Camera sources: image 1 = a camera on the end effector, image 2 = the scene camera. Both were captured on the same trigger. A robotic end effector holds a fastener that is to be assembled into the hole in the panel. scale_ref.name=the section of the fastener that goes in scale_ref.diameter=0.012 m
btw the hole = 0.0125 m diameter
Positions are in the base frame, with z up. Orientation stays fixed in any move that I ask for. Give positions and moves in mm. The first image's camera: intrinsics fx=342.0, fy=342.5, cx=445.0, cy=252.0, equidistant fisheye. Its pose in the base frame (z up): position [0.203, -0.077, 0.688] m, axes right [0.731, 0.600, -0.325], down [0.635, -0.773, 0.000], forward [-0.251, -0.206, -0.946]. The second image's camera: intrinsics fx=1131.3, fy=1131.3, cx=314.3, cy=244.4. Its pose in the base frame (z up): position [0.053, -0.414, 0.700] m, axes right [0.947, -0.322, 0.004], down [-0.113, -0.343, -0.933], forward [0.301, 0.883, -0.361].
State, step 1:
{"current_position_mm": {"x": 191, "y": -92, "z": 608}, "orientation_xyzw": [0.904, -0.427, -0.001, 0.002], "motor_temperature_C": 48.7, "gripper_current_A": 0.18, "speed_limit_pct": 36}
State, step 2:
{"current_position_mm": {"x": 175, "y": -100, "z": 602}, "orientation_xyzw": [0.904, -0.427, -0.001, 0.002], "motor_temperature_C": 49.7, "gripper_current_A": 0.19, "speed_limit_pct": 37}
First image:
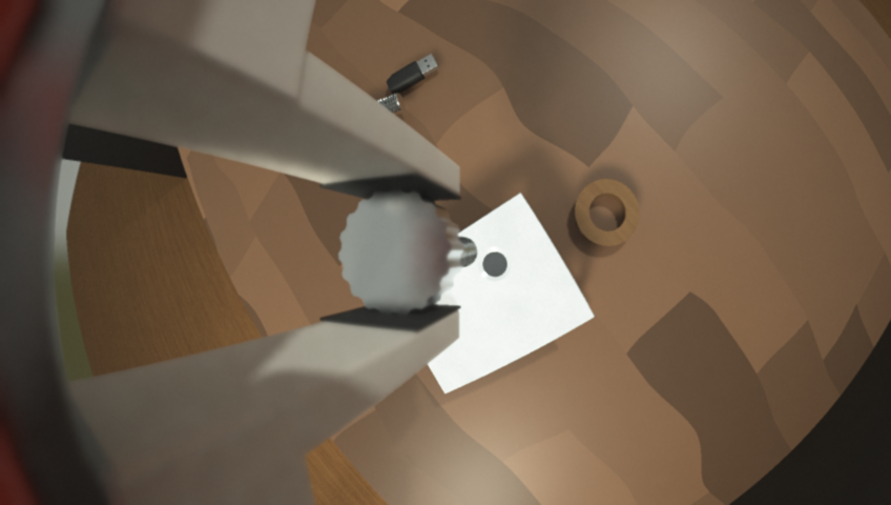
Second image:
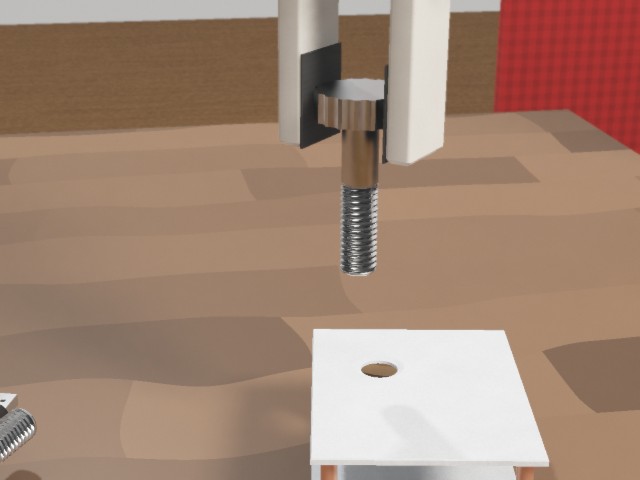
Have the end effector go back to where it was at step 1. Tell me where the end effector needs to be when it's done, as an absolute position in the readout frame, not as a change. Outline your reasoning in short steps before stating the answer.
Now at {"x": 175, "y": -100, "z": 602}
Move by {"x": 16, "y": 8, "z": 6}
x: 175 + 16 = 191
y: -100 + 8 = -92
z: 602 + 6 = 608
Answer: {"x": 191, "y": -92, "z": 608}

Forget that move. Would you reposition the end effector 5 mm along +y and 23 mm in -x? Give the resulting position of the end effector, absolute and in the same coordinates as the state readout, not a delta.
{"x": 152, "y": -95, "z": 602}
